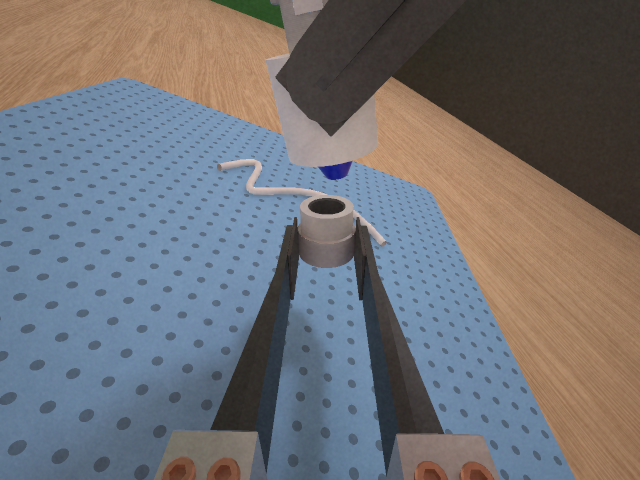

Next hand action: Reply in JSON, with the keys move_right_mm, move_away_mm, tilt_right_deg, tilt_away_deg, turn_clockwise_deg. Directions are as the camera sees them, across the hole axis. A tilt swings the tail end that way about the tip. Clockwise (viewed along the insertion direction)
{"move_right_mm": -3.9, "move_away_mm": 11.7, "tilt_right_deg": 10, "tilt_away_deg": 1, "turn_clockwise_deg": 0}
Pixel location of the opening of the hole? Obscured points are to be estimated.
(326, 205)
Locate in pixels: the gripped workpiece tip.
(337, 175)
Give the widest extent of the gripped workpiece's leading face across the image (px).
22 px
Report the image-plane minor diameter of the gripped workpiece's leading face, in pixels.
8 px
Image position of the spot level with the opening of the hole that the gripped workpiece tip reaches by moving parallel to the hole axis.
(335, 218)
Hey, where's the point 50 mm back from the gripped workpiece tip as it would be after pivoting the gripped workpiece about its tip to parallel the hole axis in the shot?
(340, 11)
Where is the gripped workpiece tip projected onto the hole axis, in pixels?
(327, 164)
